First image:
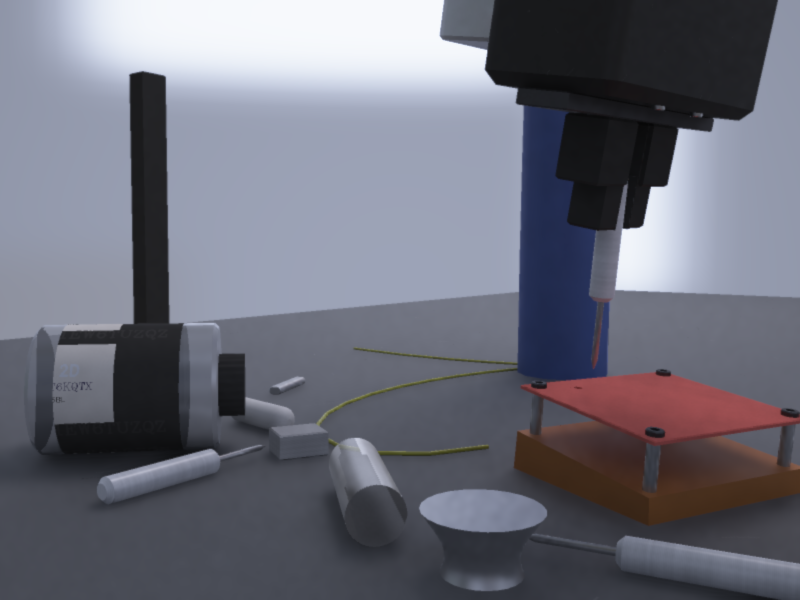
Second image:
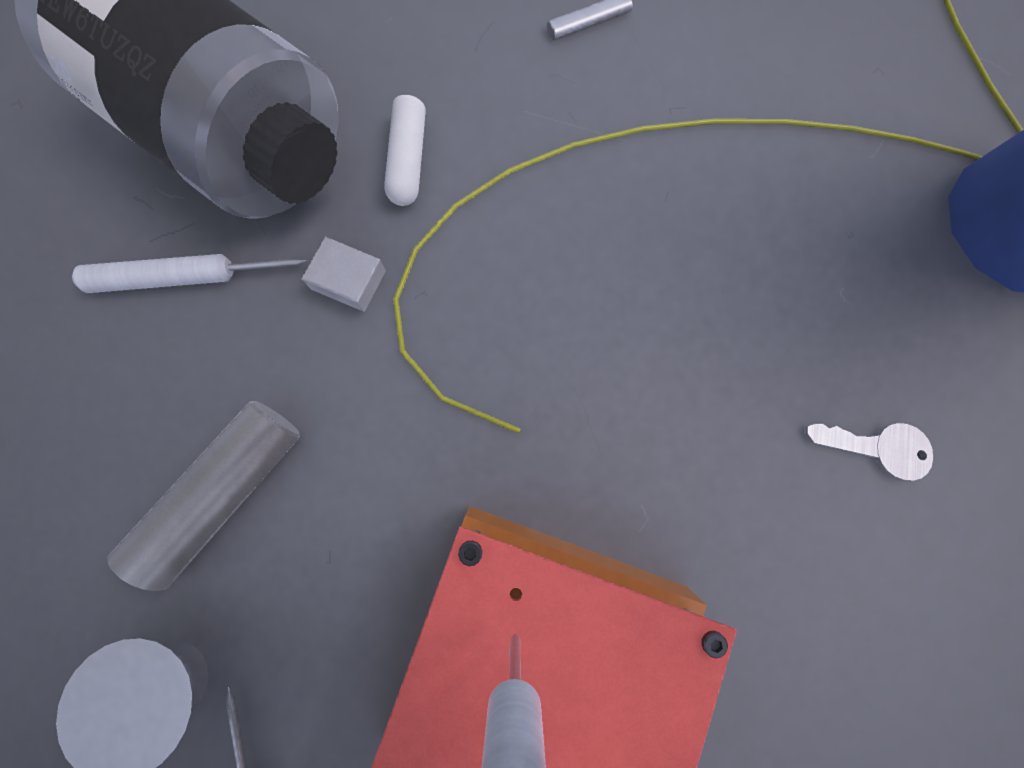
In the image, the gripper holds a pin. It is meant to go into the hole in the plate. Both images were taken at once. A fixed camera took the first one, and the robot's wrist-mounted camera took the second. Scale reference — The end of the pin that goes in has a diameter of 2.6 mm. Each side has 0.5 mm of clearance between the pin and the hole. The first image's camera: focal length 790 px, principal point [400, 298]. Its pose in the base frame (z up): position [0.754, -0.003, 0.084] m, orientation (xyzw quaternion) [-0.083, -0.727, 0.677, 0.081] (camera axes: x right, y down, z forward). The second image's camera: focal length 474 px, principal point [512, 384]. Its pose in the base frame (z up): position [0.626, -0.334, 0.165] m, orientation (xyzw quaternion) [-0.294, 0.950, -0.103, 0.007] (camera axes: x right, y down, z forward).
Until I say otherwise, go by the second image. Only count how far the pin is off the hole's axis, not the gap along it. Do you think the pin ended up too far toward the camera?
No
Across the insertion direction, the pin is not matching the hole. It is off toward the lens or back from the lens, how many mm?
Back from the lens, 6.6 mm.
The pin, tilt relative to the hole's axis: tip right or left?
Right
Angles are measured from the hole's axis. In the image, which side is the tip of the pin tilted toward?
Right
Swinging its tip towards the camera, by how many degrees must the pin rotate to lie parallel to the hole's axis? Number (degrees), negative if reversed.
-2
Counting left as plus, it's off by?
0.8 mm
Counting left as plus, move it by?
-0.8 mm
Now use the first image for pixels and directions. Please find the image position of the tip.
[593, 368]
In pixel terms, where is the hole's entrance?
[578, 387]
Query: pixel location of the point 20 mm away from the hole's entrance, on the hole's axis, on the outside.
[581, 342]
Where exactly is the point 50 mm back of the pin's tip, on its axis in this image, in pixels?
[606, 251]
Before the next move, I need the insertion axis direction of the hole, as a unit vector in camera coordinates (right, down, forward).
[-0.05, 0.99, 0.15]
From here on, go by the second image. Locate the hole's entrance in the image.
[515, 594]
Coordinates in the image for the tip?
[515, 633]
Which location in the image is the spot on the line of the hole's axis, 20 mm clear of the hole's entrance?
[517, 621]
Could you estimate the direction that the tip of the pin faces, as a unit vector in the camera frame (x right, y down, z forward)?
[0.01, 0.07, 1.00]
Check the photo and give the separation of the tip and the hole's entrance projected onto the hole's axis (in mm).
9.8 mm
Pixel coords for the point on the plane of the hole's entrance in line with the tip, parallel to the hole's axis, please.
[514, 619]
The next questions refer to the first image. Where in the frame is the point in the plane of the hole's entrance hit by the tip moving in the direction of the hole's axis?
[591, 391]
